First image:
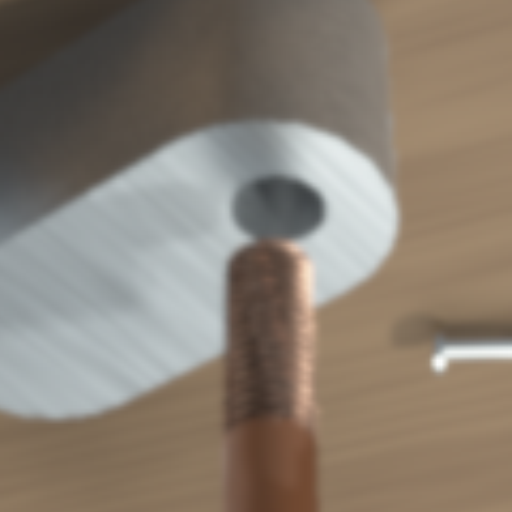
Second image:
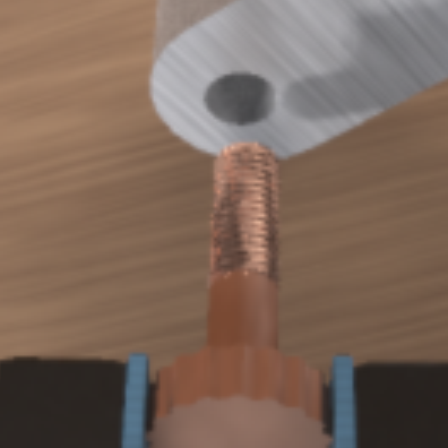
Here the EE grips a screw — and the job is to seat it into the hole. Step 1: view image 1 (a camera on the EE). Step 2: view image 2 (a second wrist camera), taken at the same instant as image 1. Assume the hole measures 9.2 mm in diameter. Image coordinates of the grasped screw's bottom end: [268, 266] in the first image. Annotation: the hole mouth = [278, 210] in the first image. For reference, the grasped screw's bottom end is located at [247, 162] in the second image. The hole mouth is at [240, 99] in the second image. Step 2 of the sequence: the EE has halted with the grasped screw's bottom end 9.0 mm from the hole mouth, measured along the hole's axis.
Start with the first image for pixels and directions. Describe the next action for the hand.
Move the screw 0.9 mm to the right and 1.9 mm further from the camera. Then slide it straight in.
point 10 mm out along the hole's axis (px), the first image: [277, 289]
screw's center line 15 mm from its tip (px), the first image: [269, 398]
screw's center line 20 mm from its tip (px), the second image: [243, 294]
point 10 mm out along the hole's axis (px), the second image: [240, 158]
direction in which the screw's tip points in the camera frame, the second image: [0.05, -0.71, 0.71]
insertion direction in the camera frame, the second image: [0.03, -0.71, 0.70]
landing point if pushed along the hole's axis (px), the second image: [247, 110]
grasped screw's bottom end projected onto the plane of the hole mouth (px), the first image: [269, 195]
